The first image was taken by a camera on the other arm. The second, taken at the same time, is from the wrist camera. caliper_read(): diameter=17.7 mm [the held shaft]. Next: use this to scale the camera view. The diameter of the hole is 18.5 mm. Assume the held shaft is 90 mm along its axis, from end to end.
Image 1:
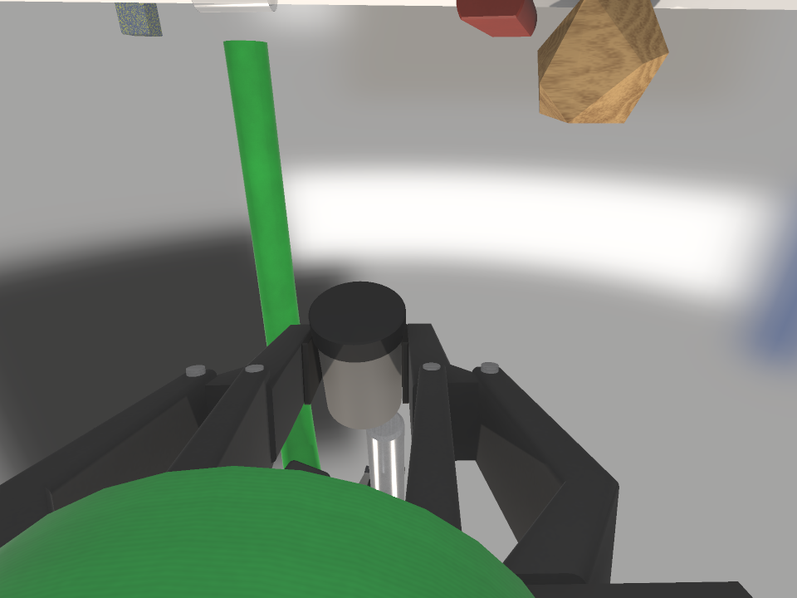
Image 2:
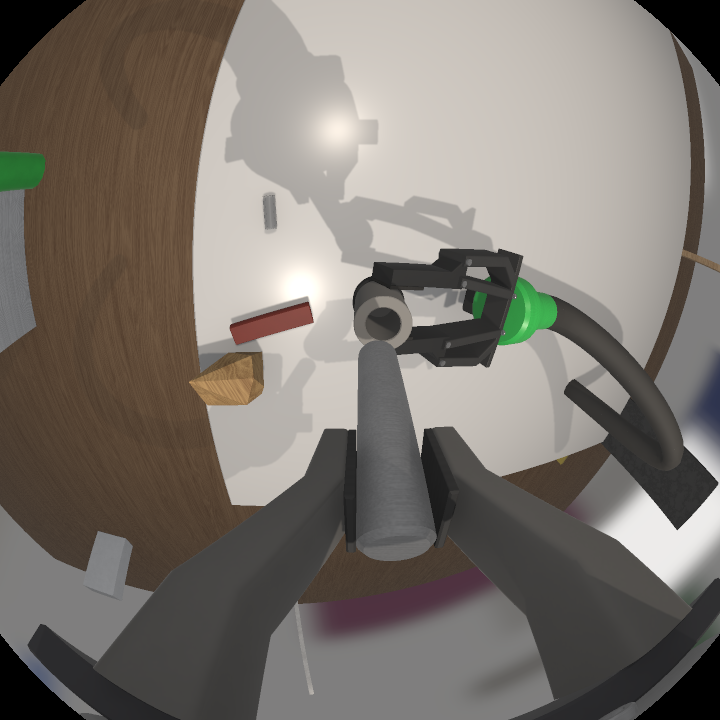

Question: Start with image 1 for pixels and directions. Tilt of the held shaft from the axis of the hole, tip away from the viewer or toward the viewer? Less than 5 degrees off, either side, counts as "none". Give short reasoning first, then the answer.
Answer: Tip at (385, 422)
50 mm back along its center line: (387, 480)
If it were straight, that would be at (387, 480)
The difference has a component of 0.0 px toward the viewer
At about 1.81 px/mm, that's 0.0 / 1.81 = 0.0 mm
Its back end leans asin(0.0 / 50) = 0° that way
Final answer: none
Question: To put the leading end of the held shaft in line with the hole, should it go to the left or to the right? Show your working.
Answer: Tip at (385, 422), hole at (364, 398)
Gap along the axis ≈ 21.2 mm
Pushed straight in, it lands at (383, 392)
Its miss has a component of 19.6 px to the right
Scale that way ≈ 2.39 px/mm
Offset = 19.6 / 2.39 = 8.2 mm
Final answer: left
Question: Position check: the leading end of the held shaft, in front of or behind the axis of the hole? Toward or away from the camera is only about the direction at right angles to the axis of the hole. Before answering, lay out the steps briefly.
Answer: Image 1: tip at (385, 422), hole at (364, 398)
Image 2: tip at (377, 356), hole at (383, 324)
Let g be the gap along the axis, d the offset away from image 1's camera, and s the offset to the right in image 1
s ≈ 8.2 mm
In image 1 it looks 11.7 mm out along the axis: 0.63 g - 0.78 d + 0.03 s = 11.7
In image 2 it looks -5.6 mm across the axis (right is positive): -0.9 d - 0.43 s = -5.6
Solving: g = 21.0 mm, d = 2.3 mm
Final answer: behind
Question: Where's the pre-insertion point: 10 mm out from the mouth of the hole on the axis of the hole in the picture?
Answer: (365, 413)
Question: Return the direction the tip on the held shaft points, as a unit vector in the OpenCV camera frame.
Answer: [0.00, -0.78, -0.63]
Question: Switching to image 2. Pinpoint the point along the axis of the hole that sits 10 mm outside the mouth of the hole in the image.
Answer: (384, 332)
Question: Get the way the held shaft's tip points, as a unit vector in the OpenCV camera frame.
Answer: [0.00, -0.47, 0.88]
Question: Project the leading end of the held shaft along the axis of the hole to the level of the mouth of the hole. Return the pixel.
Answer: (375, 337)
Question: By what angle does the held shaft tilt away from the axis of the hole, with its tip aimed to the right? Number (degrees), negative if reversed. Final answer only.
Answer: 0
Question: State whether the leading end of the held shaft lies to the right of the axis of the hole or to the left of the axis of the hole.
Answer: left
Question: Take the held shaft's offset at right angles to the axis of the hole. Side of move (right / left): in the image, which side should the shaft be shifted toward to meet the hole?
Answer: Right
